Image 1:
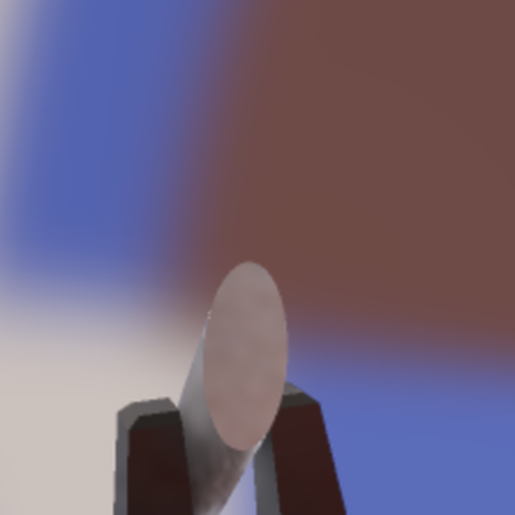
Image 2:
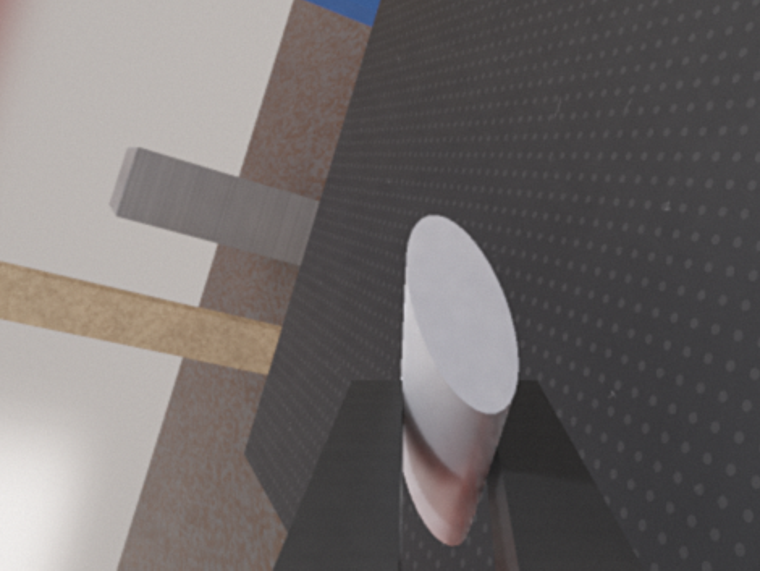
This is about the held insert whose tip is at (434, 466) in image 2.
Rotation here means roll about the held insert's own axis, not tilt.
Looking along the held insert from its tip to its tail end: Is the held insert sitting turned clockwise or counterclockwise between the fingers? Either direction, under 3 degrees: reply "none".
clockwise
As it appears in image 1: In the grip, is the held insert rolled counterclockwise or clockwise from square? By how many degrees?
15.0 degrees clockwise
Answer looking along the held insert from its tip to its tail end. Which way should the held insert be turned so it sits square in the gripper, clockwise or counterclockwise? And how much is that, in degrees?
15.0 degrees counterclockwise
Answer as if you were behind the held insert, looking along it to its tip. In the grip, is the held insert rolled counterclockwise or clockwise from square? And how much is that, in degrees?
15.0 degrees counterclockwise
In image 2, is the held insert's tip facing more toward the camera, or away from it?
away
